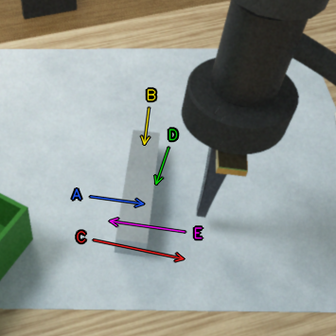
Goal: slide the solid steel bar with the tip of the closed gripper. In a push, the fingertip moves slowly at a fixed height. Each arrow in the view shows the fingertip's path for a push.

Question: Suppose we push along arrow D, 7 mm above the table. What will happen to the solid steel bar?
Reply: It slides along with almost no turn.
